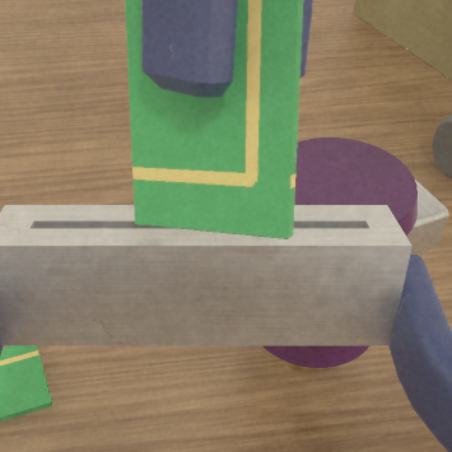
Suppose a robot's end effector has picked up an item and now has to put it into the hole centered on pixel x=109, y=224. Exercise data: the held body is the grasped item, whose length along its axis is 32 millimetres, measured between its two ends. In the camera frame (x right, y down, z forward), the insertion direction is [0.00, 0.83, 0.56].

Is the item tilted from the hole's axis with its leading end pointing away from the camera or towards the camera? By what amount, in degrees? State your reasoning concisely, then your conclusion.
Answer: If it were straight, the item would be seen about 63° from end-on
It's seen about 77° from end-on
Its back end leans 77 - 63 = 14° away from the camera, so its leading end points towards the camera
Answer: Towards, 14°

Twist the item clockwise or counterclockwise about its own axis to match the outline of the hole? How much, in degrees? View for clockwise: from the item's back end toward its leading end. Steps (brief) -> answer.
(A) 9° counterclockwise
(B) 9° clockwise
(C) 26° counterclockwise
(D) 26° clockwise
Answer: Across its leading end, its midline runs from [138, 223] to [290, 238]
Matched to the hole, that would run from [127, 231] to [293, 229]
So it's rolled about 26° clockwise
Answer: C

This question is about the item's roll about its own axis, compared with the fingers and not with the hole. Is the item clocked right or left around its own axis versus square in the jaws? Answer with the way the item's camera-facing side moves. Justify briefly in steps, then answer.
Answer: Across its leading end, its midline runs from [138, 223] to [290, 238]
Square in the fingers, that would run from [159, 217] to [272, 245]
So it's rolled about 23° right
Answer: Right

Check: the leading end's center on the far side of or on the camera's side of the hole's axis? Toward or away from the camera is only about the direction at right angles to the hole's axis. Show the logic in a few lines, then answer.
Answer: Leading end at [210, 230], hole at [109, 224]
Gap along the axis ≈ 3.4 mm
Pushed straight in, it lands at [210, 251]
Its miss has a component of 29.7 px towards the camera
Scale that way ≈ 3.05 px/mm
Offset = 29.7 / 3.05 = 9.7 mm
Answer: Camera's side

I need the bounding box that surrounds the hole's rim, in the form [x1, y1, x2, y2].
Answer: [30, 220, 186, 228]

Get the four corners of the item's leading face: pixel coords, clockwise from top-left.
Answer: [134, 224], [142, 221], [293, 236], [288, 239]

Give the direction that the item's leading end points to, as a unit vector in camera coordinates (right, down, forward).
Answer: [0.01, 0.94, 0.34]

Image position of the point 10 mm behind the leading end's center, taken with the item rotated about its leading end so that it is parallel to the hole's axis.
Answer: [211, 163]
